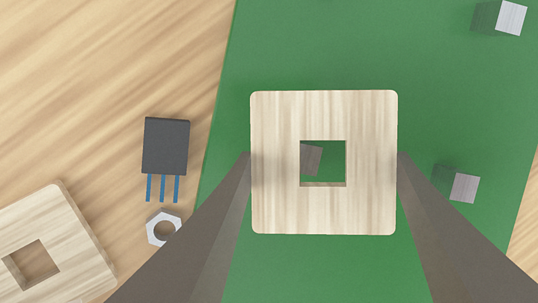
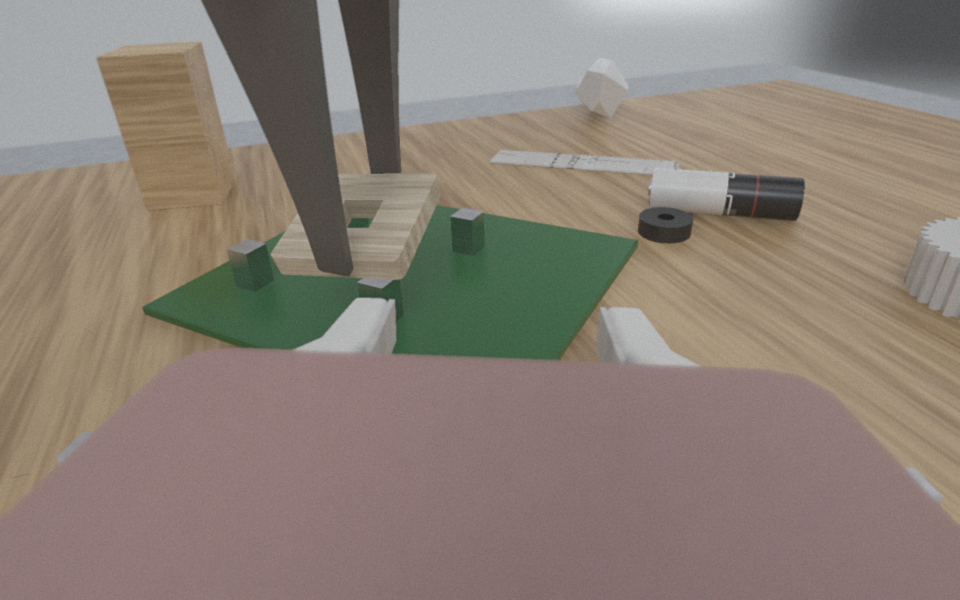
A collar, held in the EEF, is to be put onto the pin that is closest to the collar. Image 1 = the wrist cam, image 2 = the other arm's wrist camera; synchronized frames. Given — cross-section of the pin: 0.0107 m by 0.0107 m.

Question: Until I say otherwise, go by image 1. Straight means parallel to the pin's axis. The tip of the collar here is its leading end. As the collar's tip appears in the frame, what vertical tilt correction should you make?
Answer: Tip tilted up
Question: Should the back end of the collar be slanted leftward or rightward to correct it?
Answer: It should be slanted rightward.
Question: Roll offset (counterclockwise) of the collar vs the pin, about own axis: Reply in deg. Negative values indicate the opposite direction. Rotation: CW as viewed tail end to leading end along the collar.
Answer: 12.8
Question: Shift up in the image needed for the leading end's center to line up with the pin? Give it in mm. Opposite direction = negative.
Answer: -3.5
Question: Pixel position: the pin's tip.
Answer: (305, 159)
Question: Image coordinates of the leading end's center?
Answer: (322, 159)
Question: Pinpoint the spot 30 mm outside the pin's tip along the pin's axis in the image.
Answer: (332, 179)
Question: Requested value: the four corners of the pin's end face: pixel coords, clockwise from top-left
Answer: (294, 142), (323, 147), (316, 176), (288, 171)
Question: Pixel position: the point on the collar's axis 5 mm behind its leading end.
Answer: (322, 162)
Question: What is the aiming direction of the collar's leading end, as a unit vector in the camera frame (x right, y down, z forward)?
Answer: [0.09, -0.13, 0.99]
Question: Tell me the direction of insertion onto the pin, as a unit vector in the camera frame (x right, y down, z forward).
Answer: [-0.21, -0.19, 0.96]
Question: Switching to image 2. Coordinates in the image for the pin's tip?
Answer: (378, 278)
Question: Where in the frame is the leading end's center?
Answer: (363, 231)
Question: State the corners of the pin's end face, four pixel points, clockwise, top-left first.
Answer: (357, 282), (375, 269), (399, 275), (381, 288)
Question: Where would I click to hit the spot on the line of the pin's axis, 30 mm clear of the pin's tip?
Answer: (367, 199)
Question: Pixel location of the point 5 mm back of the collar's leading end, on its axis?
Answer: (359, 220)
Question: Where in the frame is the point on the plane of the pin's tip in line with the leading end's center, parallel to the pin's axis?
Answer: (370, 276)
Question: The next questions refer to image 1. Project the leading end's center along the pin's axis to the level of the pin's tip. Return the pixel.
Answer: (307, 149)
